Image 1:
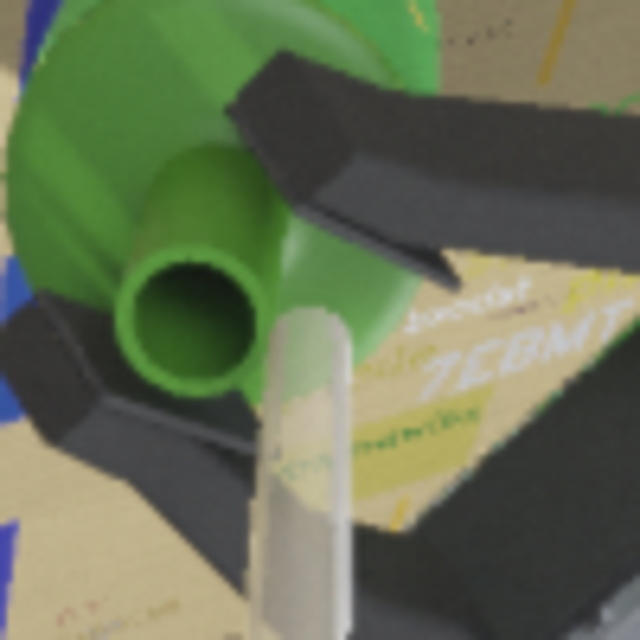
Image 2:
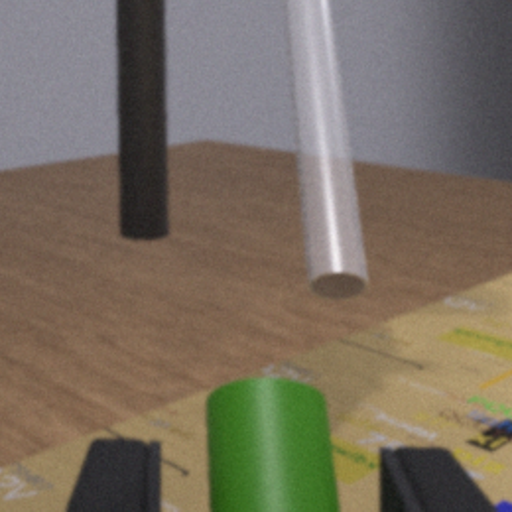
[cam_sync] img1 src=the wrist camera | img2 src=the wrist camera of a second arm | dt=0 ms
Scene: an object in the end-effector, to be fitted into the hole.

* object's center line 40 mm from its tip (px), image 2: (311, 48)
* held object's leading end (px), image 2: (338, 287)

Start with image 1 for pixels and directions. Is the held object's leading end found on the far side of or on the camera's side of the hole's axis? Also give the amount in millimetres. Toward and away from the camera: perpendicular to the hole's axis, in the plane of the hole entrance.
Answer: camera's side, 4.2 mm

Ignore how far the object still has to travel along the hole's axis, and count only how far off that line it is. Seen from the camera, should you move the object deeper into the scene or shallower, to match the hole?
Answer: Deeper
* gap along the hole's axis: 11.9 mm
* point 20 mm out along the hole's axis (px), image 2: (253, 253)

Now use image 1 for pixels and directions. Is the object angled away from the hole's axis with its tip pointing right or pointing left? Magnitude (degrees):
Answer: left, 1°

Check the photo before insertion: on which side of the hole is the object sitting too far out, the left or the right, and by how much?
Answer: The right, 10.4 mm

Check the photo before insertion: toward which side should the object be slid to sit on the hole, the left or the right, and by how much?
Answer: The left, 10.4 mm
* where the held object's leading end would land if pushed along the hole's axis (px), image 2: (352, 383)
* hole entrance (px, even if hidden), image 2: (265, 404)

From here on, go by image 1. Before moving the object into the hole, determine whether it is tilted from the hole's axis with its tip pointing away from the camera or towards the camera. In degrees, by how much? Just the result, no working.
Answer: away, 2°
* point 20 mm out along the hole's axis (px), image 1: (176, 402)
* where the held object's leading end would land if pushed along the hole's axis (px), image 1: (315, 300)
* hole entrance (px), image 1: (194, 321)
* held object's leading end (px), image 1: (309, 346)

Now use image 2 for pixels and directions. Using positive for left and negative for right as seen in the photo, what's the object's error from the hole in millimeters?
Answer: -10.2 mm
